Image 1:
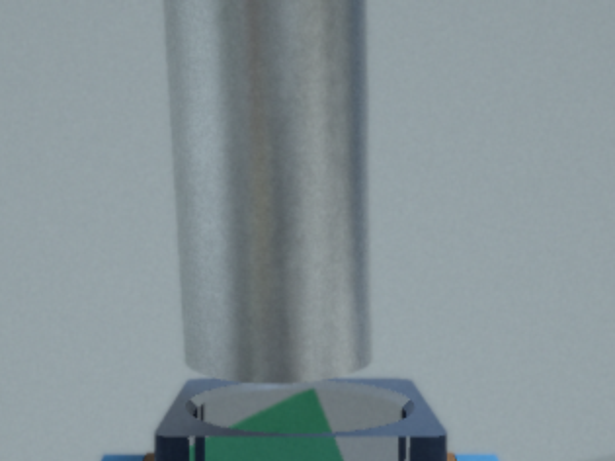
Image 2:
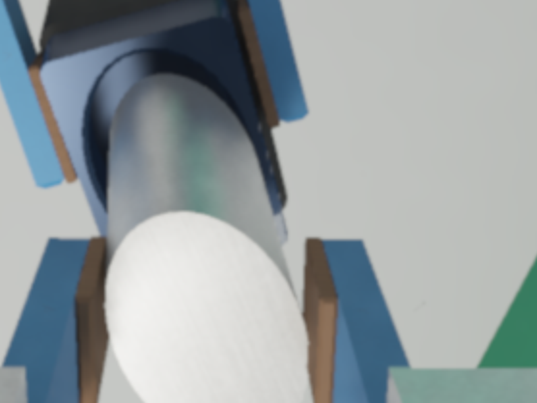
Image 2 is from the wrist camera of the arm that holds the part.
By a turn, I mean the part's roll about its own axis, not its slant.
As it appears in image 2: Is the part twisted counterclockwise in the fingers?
yes
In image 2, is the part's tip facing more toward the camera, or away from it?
away
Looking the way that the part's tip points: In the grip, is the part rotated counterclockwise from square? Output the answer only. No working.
yes
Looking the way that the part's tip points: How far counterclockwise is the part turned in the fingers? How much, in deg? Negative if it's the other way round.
+22
